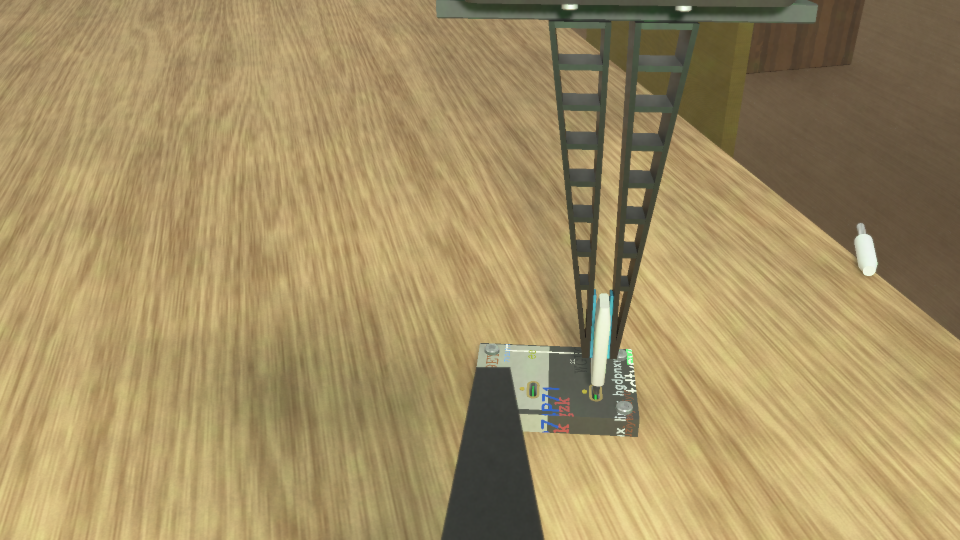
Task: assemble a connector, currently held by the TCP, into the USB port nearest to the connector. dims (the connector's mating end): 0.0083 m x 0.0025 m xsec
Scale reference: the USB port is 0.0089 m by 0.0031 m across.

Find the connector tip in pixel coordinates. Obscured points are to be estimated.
x=595, y=387

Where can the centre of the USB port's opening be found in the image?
x=595, y=392

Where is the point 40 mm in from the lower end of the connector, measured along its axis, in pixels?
x=603, y=309

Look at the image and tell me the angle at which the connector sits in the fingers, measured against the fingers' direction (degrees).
15°

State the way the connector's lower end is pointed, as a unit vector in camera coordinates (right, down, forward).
[0.01, 0.79, 0.61]

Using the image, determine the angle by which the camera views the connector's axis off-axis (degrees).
45°

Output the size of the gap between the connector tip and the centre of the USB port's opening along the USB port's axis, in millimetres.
2.3 mm

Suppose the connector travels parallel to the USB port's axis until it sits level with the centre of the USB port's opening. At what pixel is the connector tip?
x=595, y=392

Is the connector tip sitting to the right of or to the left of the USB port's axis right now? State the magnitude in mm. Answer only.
0.0 mm

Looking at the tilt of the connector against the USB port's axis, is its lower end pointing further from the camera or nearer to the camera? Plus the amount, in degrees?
Further, 7°

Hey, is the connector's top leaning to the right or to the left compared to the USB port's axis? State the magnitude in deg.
Right, 1°

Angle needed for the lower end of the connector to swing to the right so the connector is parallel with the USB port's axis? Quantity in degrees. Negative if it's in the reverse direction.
1

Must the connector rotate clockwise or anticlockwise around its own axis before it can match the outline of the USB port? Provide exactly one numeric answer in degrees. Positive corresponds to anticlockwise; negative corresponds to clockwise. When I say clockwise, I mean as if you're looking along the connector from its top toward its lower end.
0
